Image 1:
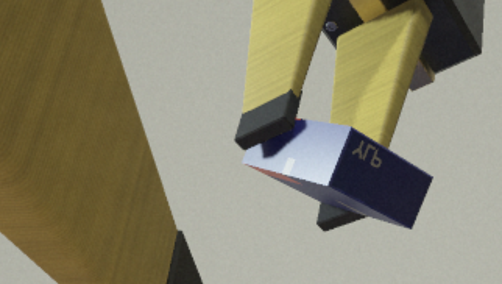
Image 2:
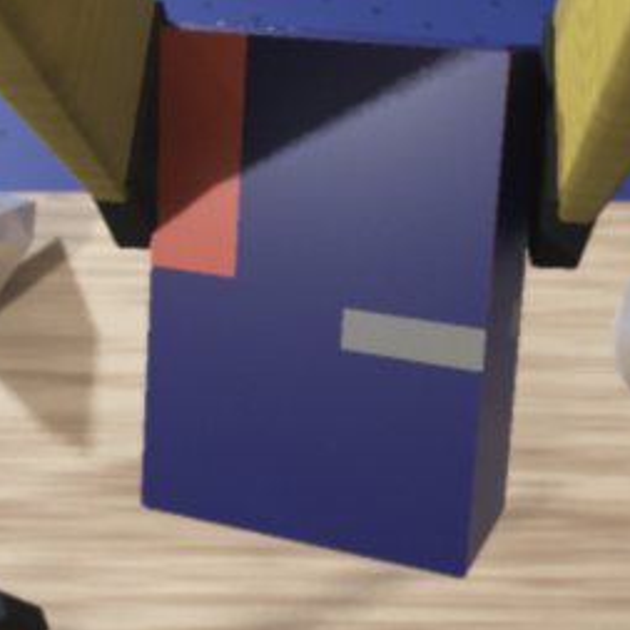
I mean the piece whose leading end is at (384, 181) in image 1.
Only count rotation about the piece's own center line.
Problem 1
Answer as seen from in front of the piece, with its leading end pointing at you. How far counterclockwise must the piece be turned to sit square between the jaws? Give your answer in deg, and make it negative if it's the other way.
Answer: -17

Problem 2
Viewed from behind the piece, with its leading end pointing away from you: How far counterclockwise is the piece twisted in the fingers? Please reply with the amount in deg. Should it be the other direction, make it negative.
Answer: -17
